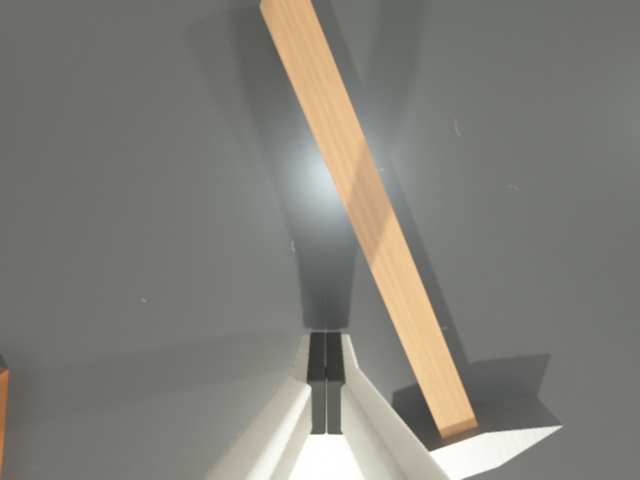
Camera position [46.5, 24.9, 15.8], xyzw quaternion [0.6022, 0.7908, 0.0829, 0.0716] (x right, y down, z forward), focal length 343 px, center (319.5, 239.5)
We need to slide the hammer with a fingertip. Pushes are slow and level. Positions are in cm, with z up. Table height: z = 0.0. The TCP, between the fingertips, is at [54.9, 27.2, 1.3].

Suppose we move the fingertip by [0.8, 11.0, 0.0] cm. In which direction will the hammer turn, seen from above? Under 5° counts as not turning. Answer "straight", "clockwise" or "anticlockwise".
clockwise
